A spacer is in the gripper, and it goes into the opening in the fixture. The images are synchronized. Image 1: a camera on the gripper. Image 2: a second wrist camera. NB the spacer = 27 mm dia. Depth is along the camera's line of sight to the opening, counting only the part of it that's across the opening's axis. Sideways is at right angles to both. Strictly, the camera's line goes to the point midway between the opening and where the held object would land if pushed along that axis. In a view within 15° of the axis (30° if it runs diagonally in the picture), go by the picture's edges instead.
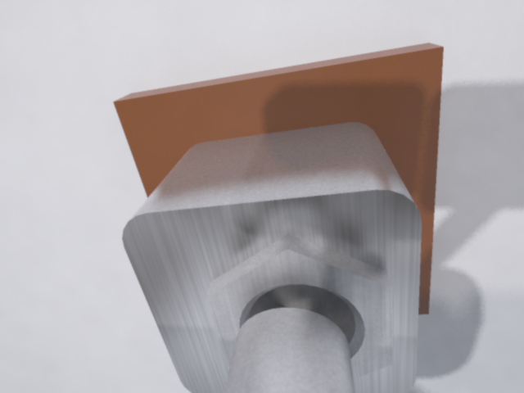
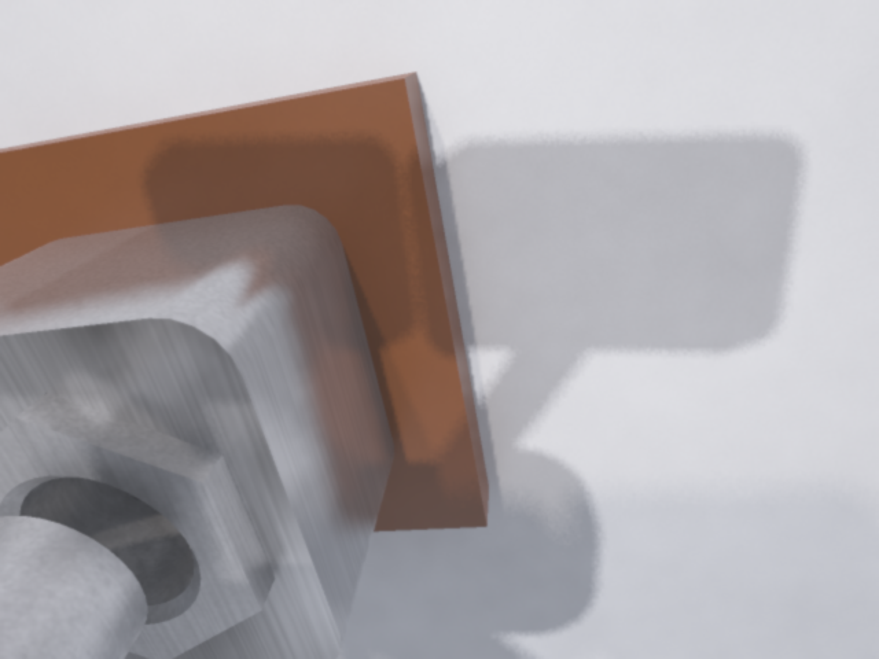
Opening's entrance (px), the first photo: (300,331)
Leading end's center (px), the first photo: (291,350)
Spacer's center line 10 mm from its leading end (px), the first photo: (289,388)
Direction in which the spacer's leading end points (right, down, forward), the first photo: [0.11, -0.46, 0.88]
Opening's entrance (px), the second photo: (99,556)
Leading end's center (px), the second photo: (55,586)
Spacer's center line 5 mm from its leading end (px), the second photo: (30,617)
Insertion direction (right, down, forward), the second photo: [0.11, -0.47, 0.87]
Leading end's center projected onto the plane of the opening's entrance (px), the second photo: (84,550)
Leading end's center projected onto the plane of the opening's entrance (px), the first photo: (292,328)
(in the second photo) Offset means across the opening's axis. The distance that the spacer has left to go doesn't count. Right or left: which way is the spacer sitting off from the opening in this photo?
left
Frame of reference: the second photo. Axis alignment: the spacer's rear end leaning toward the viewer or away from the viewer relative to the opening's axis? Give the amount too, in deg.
0.6° toward
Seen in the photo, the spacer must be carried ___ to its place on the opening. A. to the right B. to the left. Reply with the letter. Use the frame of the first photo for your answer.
A
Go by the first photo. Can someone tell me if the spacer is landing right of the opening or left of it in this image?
It's landing left of it.
